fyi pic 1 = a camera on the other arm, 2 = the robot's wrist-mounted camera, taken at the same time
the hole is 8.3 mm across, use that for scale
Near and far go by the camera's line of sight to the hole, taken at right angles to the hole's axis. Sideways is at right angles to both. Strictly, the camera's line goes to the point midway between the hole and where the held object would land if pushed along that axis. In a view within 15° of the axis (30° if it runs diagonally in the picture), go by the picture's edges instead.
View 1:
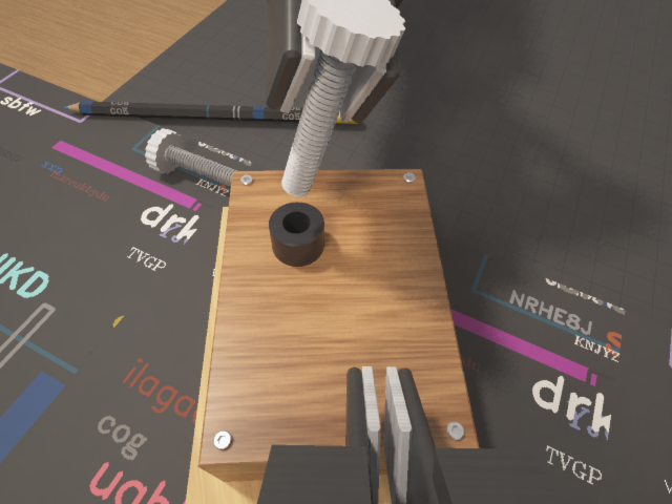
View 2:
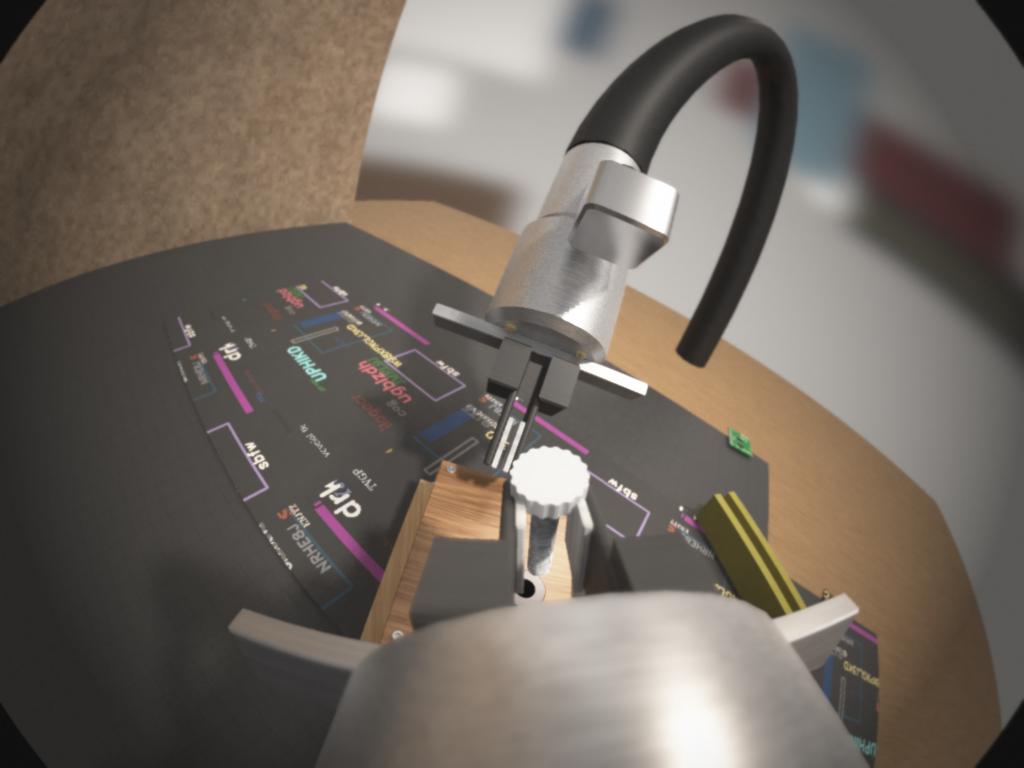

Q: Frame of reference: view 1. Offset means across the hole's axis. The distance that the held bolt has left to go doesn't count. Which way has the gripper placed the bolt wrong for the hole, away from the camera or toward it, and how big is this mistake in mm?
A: Toward the camera, 0.6 mm.

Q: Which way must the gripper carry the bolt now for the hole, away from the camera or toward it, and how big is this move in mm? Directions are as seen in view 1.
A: Away from the camera, 0.6 mm.

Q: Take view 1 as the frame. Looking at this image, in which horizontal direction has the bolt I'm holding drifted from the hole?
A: To the right.

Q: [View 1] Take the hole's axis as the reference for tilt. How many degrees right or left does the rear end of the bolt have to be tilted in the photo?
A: 16° left.

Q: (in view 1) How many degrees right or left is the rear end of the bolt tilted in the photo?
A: 16° right.

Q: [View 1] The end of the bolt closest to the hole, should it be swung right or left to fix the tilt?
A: It should be swung right.
